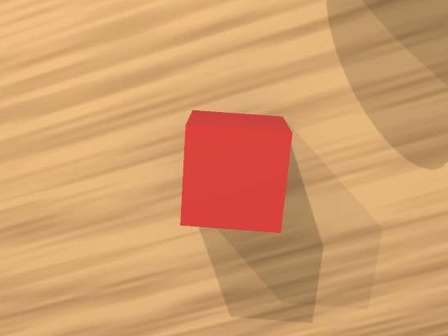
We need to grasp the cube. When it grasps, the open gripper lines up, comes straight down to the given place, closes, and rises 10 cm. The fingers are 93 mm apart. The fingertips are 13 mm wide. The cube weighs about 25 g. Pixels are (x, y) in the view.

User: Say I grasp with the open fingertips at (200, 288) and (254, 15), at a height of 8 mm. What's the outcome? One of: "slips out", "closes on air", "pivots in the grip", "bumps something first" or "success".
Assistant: success
